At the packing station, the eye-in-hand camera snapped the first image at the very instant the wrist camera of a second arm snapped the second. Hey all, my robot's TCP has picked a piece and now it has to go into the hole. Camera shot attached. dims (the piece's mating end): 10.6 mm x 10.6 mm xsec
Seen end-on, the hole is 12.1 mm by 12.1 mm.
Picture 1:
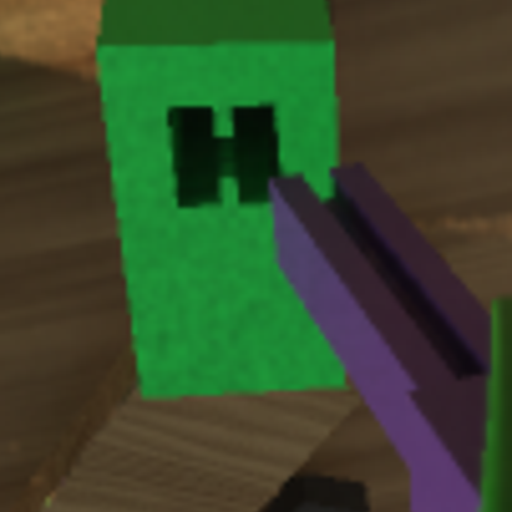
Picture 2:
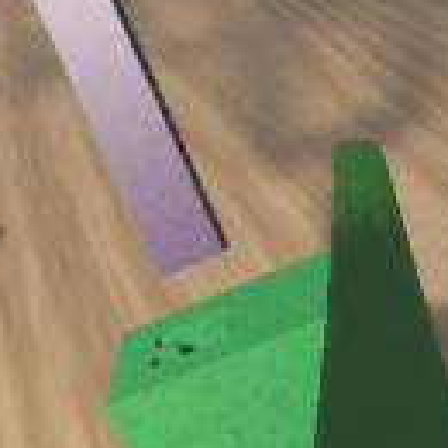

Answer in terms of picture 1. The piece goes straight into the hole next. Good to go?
Not yet. Swing the piece's rear end 14.0° left, pivoting on its tip. Move the piece 9.8 mm left and 4.1 mm towards the camera. Then push it straight in.
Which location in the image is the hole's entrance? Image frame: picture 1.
(226, 156)
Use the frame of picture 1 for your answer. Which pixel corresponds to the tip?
(319, 214)
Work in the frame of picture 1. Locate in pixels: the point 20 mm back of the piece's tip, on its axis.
(378, 294)
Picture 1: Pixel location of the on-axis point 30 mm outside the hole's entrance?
(229, 283)
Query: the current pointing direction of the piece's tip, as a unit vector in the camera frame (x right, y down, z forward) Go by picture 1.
[-0.41, -0.53, 0.75]
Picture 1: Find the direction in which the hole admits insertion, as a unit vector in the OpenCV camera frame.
[-0.17, -0.57, 0.80]
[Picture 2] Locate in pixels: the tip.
(196, 261)
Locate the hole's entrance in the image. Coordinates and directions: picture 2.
(190, 336)
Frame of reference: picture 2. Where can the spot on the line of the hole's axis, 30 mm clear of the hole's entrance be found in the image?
(103, 165)
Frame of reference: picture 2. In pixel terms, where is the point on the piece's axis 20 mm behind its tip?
(144, 146)
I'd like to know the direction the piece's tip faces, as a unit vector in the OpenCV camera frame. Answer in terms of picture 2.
[0.40, 0.91, 0.11]
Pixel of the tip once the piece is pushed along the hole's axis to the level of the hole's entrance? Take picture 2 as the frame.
(215, 301)
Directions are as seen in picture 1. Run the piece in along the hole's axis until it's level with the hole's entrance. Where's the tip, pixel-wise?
(315, 185)
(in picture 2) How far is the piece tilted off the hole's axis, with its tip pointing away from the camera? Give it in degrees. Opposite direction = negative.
-13.8
